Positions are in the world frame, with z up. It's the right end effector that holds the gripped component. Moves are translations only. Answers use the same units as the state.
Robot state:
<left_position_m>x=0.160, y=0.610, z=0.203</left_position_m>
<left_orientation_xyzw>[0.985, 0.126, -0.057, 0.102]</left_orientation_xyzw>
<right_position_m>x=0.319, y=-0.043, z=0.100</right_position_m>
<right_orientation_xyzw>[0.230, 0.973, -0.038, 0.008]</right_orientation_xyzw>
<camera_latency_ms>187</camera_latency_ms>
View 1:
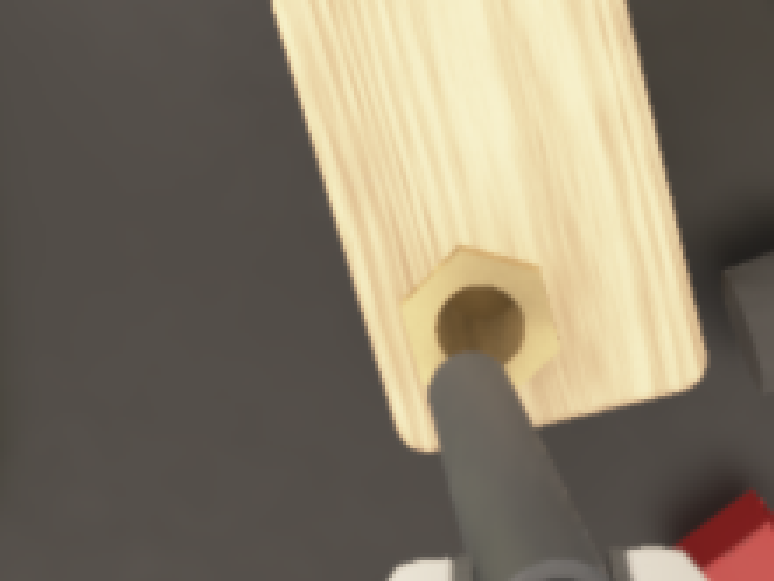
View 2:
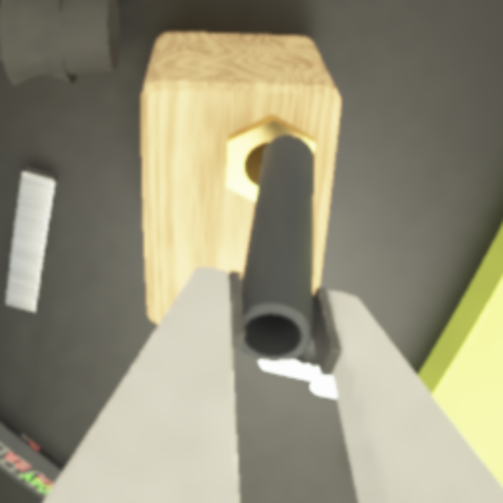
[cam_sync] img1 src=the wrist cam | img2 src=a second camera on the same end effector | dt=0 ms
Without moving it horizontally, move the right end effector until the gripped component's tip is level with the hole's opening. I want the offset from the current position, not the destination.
x=0.000, y=0.000, z=-0.008
